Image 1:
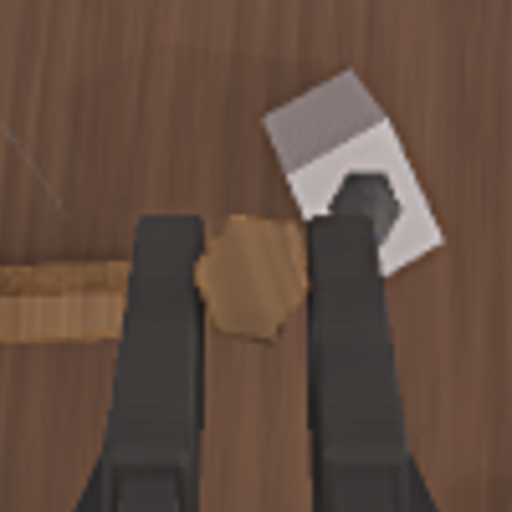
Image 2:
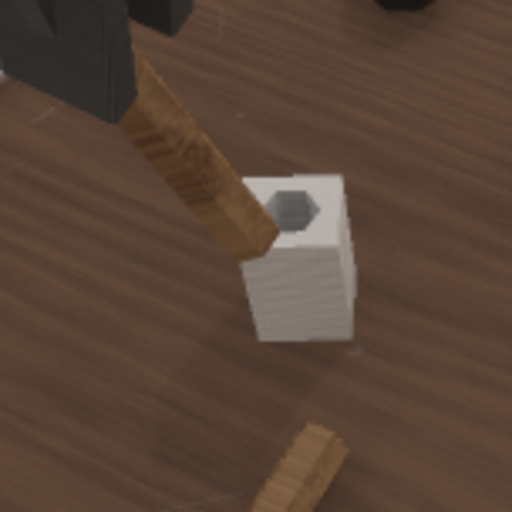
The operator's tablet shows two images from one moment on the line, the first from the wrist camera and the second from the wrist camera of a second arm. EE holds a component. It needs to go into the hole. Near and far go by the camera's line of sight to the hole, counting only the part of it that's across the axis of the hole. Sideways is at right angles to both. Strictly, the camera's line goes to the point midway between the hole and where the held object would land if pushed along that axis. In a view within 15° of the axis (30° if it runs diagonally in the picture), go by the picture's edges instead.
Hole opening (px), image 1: (365, 208)
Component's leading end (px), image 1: (272, 259)
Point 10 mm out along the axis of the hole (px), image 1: (385, 244)
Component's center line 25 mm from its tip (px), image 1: (264, 267)
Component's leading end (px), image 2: (254, 240)
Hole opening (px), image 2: (289, 211)
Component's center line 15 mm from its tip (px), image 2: (195, 169)
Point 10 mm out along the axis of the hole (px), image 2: (280, 161)
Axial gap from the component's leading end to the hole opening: 7.1 mm
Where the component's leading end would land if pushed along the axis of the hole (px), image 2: (262, 274)
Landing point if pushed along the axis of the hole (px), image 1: (264, 233)
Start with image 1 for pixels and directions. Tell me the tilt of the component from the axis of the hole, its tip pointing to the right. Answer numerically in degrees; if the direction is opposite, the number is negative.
0.0
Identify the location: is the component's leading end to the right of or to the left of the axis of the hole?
Left
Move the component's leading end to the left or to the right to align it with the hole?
Right
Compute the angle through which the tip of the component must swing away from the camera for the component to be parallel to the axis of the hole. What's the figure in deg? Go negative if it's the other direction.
-20.9
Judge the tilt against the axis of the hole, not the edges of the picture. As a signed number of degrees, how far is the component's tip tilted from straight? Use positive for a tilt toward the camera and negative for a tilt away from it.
-20.9°
